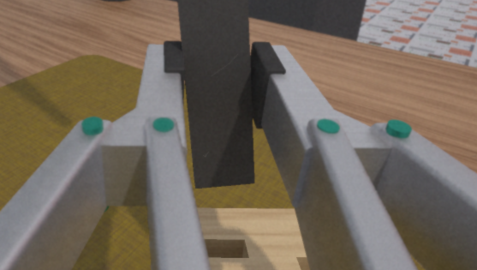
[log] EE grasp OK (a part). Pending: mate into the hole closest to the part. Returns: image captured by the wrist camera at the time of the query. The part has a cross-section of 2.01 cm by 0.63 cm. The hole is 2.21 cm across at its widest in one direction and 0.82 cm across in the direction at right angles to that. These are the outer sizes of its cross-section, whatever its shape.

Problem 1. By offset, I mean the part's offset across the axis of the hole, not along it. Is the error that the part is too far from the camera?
Yes
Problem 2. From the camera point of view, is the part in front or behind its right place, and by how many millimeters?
Behind, 1 mm
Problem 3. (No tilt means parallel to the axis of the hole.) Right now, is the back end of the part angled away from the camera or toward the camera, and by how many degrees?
Away from the camera, 4 degrees
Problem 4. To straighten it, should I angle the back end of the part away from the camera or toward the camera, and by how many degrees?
Toward the camera, 4 degrees
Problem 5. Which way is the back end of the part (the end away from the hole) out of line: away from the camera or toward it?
Away from the camera
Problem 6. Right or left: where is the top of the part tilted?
left
